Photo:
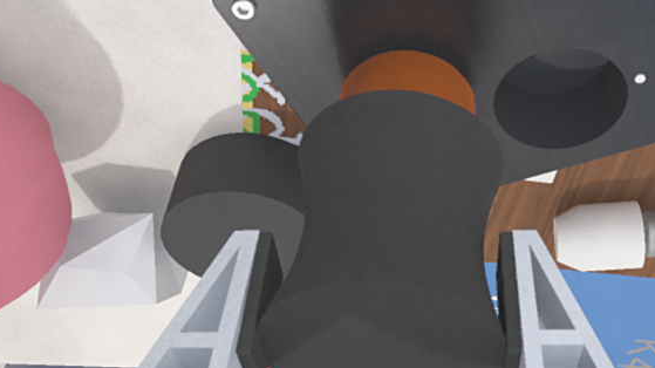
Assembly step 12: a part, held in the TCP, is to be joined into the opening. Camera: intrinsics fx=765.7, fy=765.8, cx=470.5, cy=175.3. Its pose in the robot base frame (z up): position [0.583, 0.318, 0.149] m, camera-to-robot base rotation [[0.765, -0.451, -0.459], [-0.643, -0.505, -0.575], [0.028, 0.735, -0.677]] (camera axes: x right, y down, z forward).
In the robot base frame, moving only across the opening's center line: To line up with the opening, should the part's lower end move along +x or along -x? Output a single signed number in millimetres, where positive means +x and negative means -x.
22
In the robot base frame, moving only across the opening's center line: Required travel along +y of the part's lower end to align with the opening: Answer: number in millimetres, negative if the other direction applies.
-23
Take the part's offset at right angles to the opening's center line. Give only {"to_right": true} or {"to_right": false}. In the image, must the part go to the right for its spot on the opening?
{"to_right": true}
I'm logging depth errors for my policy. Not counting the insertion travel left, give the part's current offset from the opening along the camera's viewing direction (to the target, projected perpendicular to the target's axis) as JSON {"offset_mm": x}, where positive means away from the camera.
{"offset_mm": -5}
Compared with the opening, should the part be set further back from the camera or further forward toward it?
Further back
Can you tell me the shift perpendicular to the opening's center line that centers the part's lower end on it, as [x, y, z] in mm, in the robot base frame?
[22.5, -23.1, 0.0]
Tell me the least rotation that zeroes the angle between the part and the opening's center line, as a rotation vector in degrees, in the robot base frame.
[2, 2, 0]
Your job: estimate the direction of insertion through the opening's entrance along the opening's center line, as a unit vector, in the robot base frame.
[0.00, 0.00, -1.00]
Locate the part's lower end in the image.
(408, 101)
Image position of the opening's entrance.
(560, 101)
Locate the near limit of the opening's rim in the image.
(562, 48)
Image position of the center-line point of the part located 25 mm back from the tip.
(399, 191)
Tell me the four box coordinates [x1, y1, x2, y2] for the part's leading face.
[344, 50, 471, 146]
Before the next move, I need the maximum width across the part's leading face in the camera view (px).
127 px
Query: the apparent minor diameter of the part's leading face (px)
94 px
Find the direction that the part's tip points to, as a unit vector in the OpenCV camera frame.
[0.01, -0.73, 0.68]
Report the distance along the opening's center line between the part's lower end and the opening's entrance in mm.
2 mm
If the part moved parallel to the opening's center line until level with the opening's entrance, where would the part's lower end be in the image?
(408, 93)
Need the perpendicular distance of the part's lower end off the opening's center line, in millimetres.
32 mm
